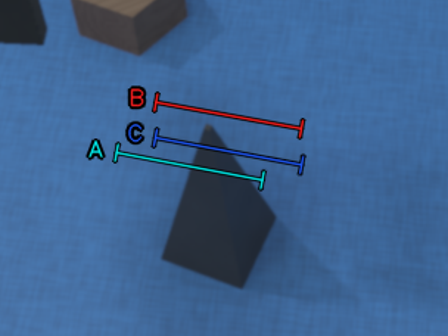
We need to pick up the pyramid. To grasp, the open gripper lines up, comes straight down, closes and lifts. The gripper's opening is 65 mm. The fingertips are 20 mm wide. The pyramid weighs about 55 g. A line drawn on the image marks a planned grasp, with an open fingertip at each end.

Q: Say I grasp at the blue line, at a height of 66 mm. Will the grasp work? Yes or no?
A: Yes
